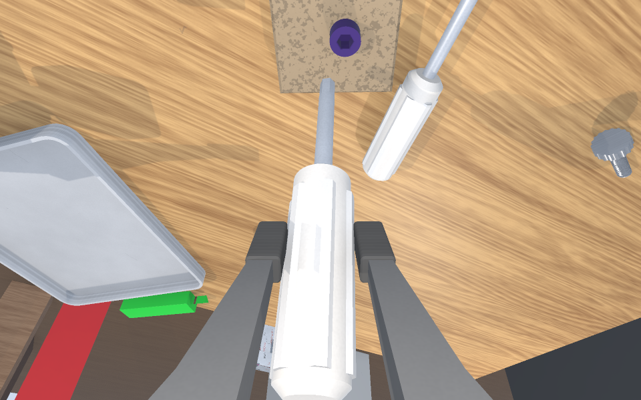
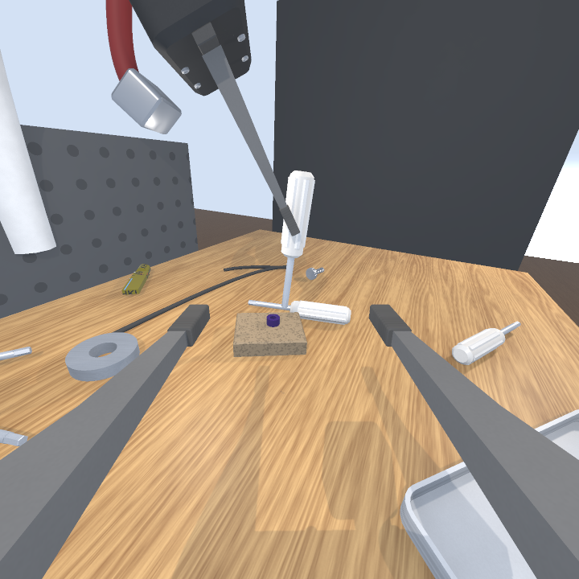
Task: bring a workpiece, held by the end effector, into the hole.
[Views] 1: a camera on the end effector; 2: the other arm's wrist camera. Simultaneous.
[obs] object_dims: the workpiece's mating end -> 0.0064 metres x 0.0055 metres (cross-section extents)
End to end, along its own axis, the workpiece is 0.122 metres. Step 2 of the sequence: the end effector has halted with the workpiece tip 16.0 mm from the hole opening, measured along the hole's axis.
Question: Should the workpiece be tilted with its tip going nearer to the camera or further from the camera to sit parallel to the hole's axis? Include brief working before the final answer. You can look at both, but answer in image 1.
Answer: If it were straight, the workpiece would be seen about 31° from end-on
It's seen about 35° from end-on
Its tail end leans 35 - 31 = 4° further from the camera, so its tip points nearer to the camera
Answer: Further

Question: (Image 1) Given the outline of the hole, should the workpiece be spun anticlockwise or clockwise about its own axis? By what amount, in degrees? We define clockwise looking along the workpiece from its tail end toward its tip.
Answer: Clockwise, 9°

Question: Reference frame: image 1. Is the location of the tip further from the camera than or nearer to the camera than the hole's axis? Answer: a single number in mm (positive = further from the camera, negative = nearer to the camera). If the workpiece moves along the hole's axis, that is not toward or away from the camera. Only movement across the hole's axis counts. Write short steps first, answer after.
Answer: Image 1: tip at [327, 83], hole at [345, 42]
Image 2: tip at [284, 306], hole at [273, 317]
Let g be the gap along the axis, d the offset away from image 1's camera, and s the offset to the right in image 1
s ≈ -7.8 mm
In image 1 it looks 15.6 mm out along the axis: 0.43 g + 0.9 d + 0.04 s = 15.6
In image 2 it looks 10.2 mm out along the axis: 0.86 g + 0.04 d + 0.51 s = 10.2
Solving: g = 16.0 mm, d = 10.0 mm
Answer: 10.0

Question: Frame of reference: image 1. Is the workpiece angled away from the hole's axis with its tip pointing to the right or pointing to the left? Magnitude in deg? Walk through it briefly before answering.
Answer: Tip at [327, 83]
50 mm back along its center line: [322, 170]
If it were straight, that would be at [326, 162]
The difference has a component of 3.7 px to the left
At about 2.93 px/mm, that's 3.7 / 2.93 = 1.3 mm
Its tail end leans asin(1.3 / 50) = 1° that way, so its tip points to the right
Answer: Right, 1°
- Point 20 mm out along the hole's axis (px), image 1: [346, 65]
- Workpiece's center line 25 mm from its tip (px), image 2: [287, 283]
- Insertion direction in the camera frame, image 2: [-0.05, 0.91, 0.42]
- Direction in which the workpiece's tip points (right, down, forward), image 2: [-0.12, 0.89, 0.43]
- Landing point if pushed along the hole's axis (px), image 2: [283, 320]
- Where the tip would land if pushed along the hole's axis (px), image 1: [327, 64]

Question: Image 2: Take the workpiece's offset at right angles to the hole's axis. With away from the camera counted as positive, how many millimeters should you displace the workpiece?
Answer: 6.7 mm

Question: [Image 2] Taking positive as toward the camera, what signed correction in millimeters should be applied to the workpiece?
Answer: -6.7 mm
